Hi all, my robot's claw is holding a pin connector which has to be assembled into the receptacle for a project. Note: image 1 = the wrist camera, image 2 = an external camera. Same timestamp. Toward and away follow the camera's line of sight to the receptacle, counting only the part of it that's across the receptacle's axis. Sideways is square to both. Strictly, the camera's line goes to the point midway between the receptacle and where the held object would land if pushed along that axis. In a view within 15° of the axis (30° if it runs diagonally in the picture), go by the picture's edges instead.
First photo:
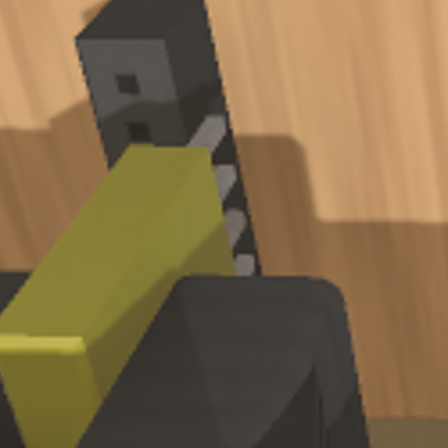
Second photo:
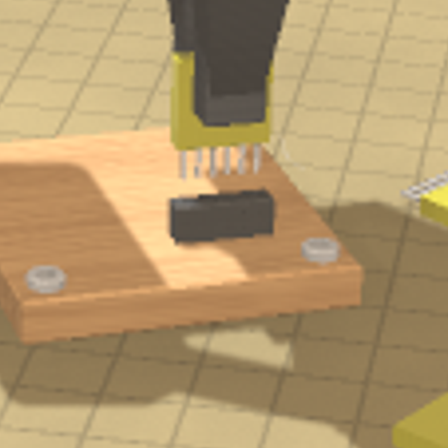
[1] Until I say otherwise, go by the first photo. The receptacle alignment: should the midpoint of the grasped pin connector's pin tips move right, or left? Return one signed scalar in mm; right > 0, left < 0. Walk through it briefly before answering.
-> Leading end at [242, 239], receptacle at [155, 201]
Gap along the axis ≈ 1.8 mm
Pushed straight in, it lands at [252, 221]
Its miss has a component of 92.2 px right
Scale that way ≈ 20.65 px/mm
Offset = 92.2 / 20.65 = 4.5 mm
=> -4.5
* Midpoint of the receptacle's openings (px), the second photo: [222, 197]
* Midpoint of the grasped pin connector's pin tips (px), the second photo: [219, 175]
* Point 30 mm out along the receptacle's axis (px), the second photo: [227, 25]
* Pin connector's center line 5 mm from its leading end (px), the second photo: [220, 147]
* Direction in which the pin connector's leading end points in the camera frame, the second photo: [-0.08, 0.82, 0.56]
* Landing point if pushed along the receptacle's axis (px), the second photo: [219, 185]

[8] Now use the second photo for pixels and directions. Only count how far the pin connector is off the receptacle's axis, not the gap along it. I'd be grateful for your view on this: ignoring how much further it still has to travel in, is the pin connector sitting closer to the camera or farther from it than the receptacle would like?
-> farther

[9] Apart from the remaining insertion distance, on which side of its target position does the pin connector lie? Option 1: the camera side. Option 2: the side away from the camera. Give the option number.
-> 2
